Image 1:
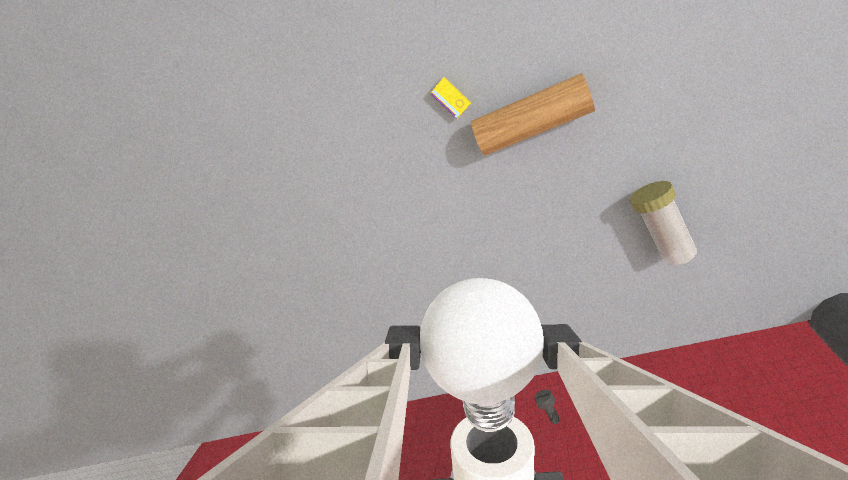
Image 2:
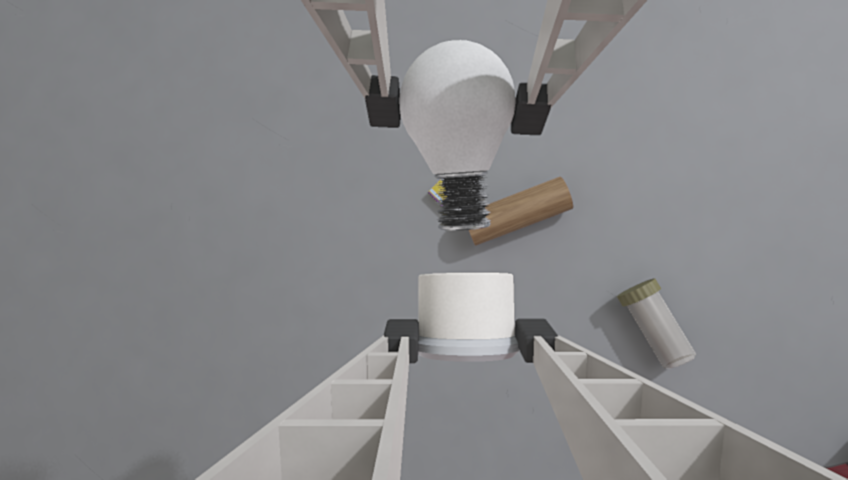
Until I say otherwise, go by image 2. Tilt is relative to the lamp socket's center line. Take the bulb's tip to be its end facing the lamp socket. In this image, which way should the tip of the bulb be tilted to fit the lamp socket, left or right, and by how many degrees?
Left, 2 degrees

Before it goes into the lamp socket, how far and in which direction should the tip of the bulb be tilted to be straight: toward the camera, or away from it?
15° toward the camera

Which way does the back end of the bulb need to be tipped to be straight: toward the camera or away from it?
The back end needs to be tipped away from the camera.
